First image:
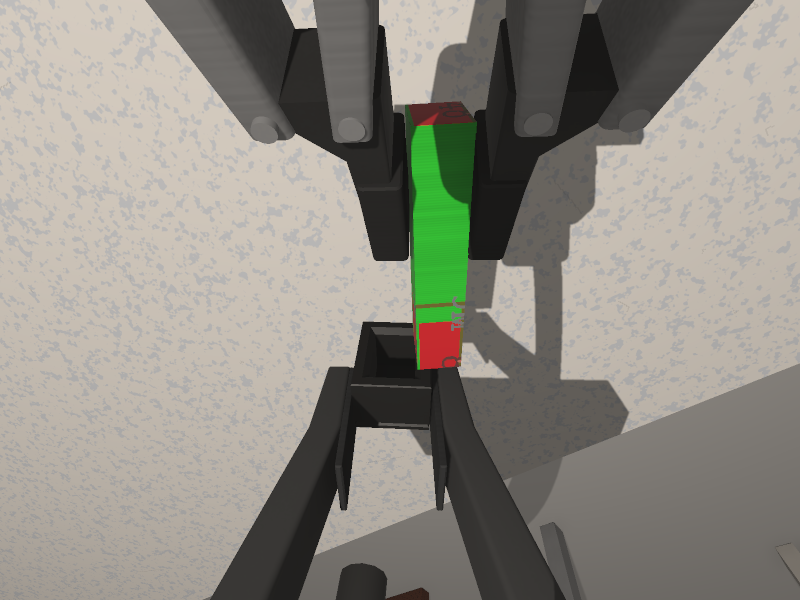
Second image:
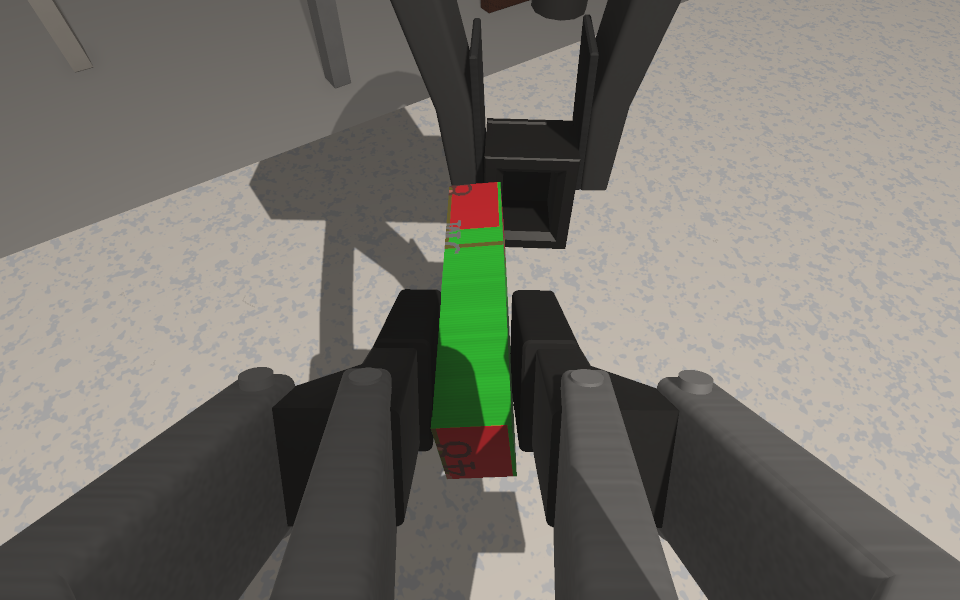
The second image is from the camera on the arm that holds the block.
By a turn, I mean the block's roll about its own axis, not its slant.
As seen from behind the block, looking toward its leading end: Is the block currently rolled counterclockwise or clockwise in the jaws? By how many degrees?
6 deg counterclockwise
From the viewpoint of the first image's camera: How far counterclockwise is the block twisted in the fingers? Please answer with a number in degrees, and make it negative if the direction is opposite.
6
